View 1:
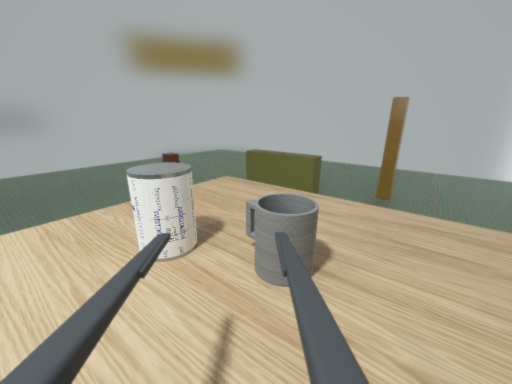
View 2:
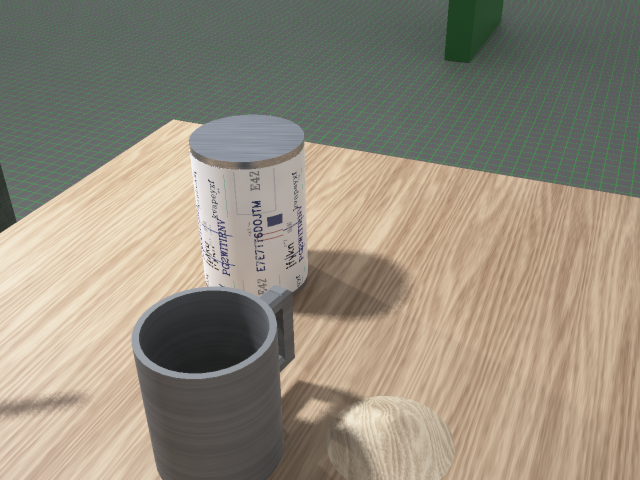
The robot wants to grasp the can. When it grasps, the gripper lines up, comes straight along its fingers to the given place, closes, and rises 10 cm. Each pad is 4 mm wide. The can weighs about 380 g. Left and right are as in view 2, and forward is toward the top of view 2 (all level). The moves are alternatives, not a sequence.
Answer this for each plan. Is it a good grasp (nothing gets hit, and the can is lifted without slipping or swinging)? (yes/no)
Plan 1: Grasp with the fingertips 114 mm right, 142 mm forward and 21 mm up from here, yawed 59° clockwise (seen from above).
no
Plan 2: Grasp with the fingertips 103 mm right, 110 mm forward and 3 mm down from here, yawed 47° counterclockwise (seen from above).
no
